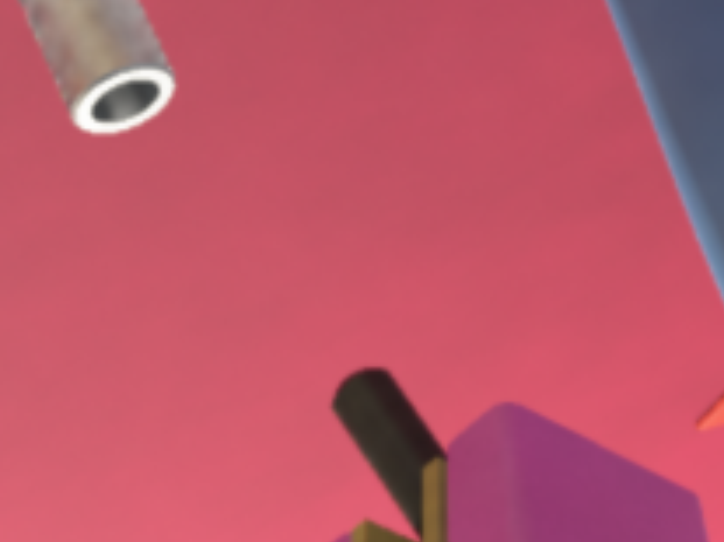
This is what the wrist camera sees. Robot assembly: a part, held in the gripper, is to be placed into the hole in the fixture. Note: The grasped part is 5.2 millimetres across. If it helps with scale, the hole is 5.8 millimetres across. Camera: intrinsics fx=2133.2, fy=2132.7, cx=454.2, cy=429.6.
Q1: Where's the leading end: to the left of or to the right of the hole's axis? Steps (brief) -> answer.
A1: Leading end at (356,383), hole at (125,101)
Gap along the axis ≈ 27.3 mm
Pushed straight in, it lands at (212,86)
Its miss has a component of 85.1 px right
Scale that way ≈ 13.02 px/mm
Offset = 85.1 / 13.02 = 6.5 mm
Final answer: right

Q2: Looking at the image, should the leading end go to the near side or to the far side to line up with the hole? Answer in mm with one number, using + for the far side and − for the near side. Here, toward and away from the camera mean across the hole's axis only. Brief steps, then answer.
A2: Leading end at (356,383), hole at (125,101)
Gap along the axis ≈ 27.3 mm
Pushed straight in, it lands at (212,86)
Its miss has a component of 23.2 px to the far side
Scale that way ≈ 6.49 px/mm
Offset = 23.2 / 6.49 = 3.6 mm
Final answer: -3.6

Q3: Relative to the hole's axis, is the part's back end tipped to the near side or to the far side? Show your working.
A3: If it were straight, the part would be seen about 70° from end-on
It's seen about 63° from end-on
Its back end leans 70 - 63 = 7° to the near side, so its leading end points to the far side
Final answer: near side

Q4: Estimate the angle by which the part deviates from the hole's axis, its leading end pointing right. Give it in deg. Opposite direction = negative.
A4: -8
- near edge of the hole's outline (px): (116,84)
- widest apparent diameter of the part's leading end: 48 px
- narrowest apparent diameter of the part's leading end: 22 px
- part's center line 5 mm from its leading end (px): (390,434)
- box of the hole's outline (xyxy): [89, 77, 161, 124]
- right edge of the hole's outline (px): (160,85)
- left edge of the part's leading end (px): (335,396)
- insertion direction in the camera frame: [-0.42, -0.85, 0.31]
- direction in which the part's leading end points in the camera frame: [-0.52, -0.75, 0.41]
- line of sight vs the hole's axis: 60°
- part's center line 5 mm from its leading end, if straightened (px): (383,441)
